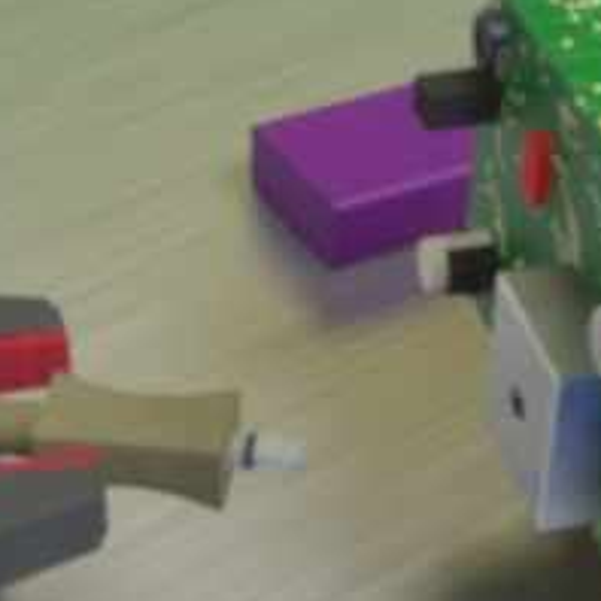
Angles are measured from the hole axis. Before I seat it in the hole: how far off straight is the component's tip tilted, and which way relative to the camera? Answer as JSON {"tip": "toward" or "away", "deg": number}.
{"tip": "toward", "deg": 16}
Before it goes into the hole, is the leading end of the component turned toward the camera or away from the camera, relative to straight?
toward
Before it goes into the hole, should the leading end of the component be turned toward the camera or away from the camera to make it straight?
away
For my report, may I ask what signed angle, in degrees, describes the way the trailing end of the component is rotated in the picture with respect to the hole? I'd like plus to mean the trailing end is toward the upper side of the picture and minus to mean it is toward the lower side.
+14°
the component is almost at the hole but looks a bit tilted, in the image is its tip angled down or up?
its tip is angled down.
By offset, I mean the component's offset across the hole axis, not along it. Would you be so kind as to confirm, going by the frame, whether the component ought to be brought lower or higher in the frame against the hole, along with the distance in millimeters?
Higher, 2.2 mm
